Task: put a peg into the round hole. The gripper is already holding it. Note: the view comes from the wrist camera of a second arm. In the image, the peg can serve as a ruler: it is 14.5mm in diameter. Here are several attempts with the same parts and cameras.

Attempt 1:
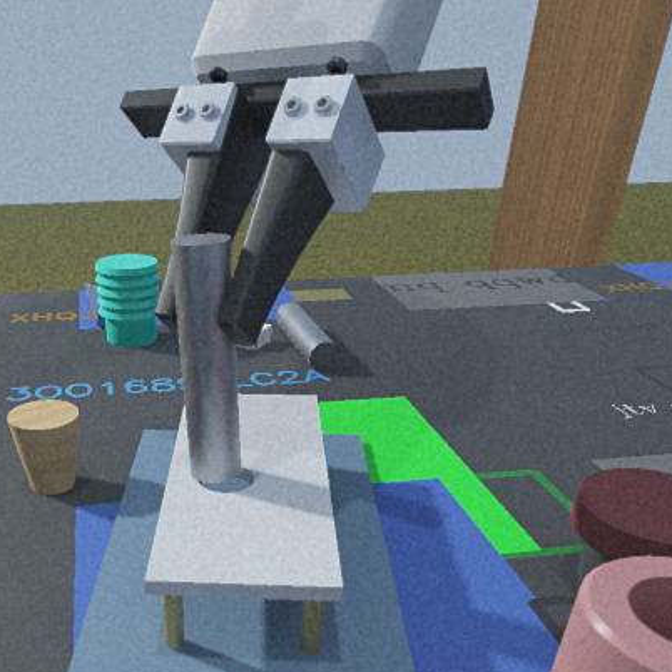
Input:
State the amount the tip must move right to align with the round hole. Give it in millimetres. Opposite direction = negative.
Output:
+3
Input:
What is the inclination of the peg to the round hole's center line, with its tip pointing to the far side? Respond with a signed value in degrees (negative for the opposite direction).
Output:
-2
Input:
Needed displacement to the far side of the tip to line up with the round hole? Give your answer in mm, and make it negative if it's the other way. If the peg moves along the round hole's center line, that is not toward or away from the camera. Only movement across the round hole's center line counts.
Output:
-2
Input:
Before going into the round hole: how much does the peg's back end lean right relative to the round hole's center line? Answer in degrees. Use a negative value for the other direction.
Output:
-3
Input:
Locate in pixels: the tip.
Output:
(216, 471)

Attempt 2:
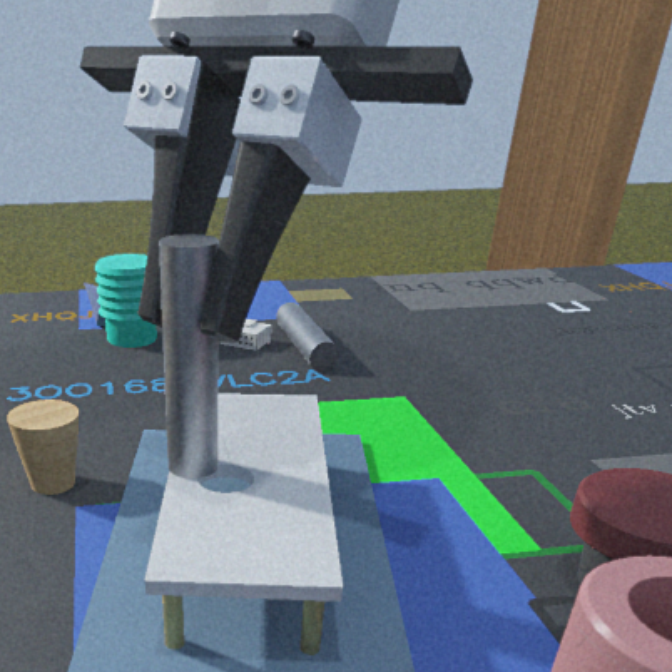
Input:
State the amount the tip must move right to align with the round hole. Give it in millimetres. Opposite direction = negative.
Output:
+9
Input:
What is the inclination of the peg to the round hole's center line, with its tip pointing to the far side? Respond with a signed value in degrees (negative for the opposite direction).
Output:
0
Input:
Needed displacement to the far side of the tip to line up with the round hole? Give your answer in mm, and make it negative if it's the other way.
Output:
-7
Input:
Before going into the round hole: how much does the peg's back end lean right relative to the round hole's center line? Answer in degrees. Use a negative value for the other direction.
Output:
0
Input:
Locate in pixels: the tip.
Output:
(192, 466)

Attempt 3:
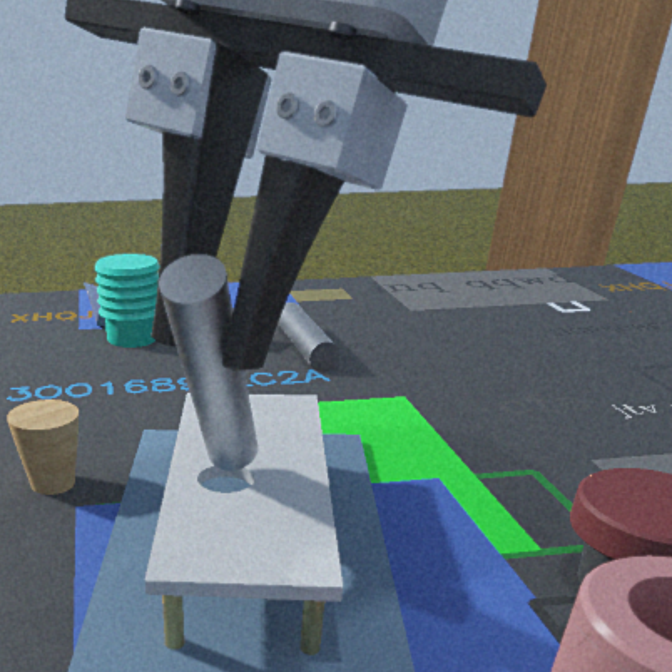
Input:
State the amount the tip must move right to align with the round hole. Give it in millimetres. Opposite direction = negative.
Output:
-2
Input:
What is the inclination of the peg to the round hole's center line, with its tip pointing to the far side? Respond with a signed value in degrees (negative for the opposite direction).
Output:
+27
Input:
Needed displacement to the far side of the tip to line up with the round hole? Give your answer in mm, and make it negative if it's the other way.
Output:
-6
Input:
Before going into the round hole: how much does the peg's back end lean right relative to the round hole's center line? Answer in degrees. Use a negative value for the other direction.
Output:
-8
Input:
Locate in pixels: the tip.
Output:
(232, 449)

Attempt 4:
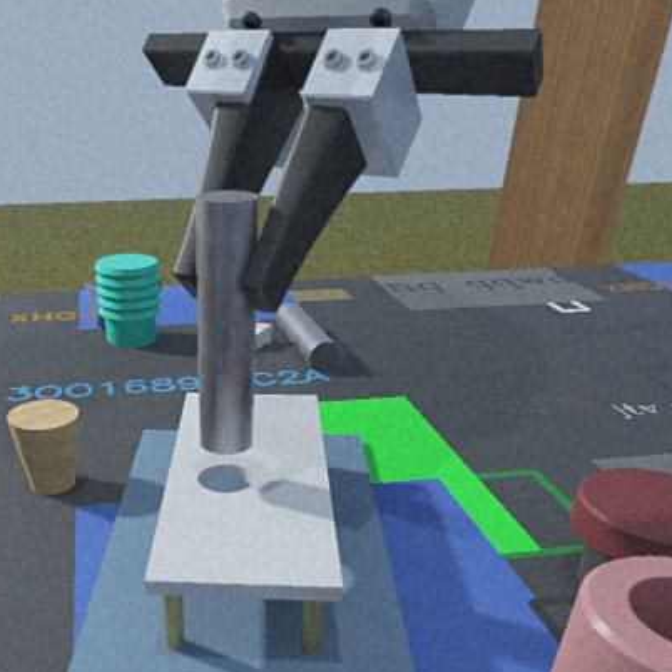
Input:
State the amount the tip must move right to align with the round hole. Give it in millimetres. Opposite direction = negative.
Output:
0
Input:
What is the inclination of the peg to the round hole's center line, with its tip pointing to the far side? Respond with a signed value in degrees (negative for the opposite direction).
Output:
0
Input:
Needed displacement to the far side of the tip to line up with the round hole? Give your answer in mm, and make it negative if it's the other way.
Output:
0
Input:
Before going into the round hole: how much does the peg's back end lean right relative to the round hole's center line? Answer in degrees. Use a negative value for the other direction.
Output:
0
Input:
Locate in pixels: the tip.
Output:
(226, 442)

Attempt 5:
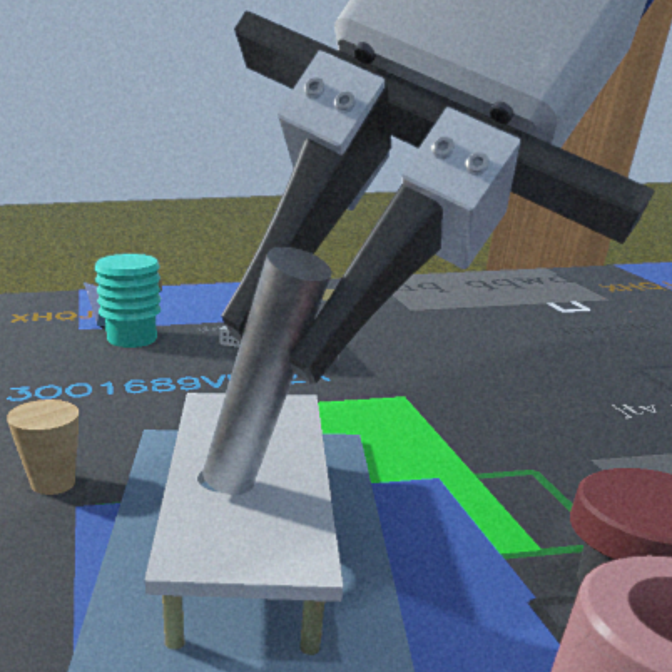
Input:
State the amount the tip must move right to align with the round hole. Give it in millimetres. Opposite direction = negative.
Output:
-1
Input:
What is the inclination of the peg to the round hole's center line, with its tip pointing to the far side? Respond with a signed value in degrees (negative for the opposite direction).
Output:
+11
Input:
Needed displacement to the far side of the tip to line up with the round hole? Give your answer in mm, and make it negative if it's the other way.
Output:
+5
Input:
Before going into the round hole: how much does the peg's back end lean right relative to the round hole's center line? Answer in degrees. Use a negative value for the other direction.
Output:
+14
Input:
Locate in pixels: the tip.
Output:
(228, 476)

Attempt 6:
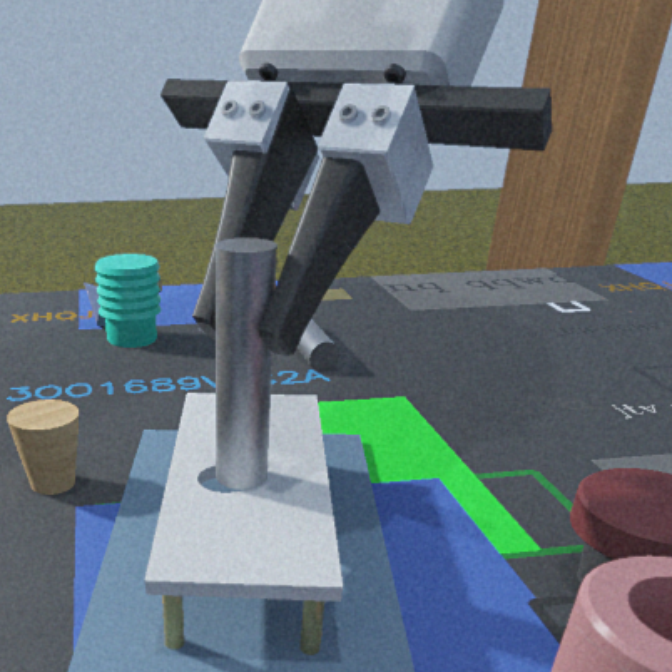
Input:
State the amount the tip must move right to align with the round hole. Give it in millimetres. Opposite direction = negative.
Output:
-4
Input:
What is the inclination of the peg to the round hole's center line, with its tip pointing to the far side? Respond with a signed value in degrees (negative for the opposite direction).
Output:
0
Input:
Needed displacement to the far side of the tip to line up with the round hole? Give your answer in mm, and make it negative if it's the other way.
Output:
0
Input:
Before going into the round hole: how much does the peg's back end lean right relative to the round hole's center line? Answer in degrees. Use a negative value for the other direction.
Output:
0
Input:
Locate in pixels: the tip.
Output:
(241, 476)

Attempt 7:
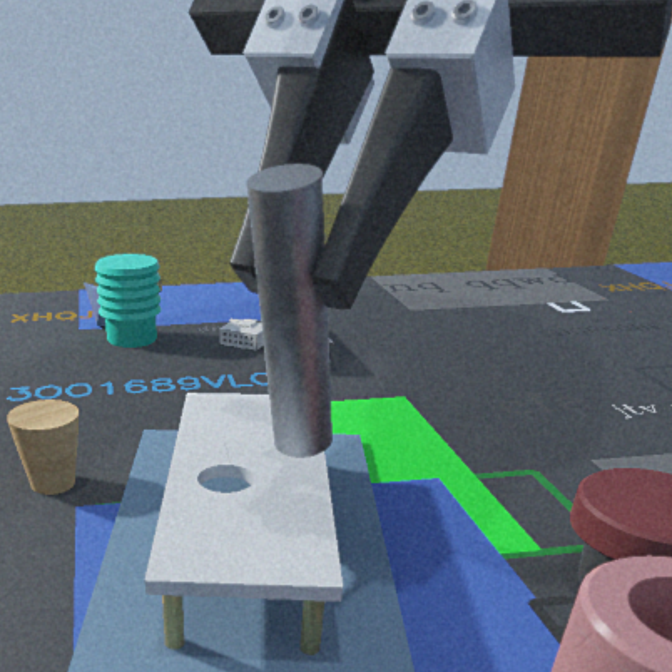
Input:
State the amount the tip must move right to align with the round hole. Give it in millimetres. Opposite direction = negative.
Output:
-20
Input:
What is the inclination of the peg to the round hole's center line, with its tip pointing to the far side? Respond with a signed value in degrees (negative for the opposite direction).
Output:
+10
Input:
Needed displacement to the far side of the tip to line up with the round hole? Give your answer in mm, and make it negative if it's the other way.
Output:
+15
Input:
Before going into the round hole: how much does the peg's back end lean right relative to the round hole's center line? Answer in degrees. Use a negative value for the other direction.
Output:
-7
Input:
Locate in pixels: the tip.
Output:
(303, 439)
